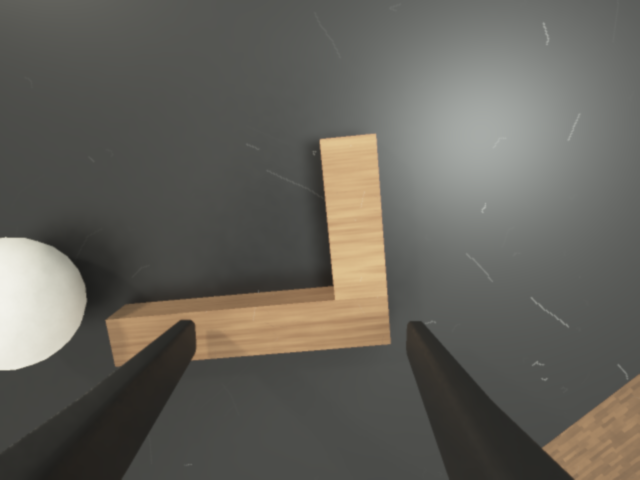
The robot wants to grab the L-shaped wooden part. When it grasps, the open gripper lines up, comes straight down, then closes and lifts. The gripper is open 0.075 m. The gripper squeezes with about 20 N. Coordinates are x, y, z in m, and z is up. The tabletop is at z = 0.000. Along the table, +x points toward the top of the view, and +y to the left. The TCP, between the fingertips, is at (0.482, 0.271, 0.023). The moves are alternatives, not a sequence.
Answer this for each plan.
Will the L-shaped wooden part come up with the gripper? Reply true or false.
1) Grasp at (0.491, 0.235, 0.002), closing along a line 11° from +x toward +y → false
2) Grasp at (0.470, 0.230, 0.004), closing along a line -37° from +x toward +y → false
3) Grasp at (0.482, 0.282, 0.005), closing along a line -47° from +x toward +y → false
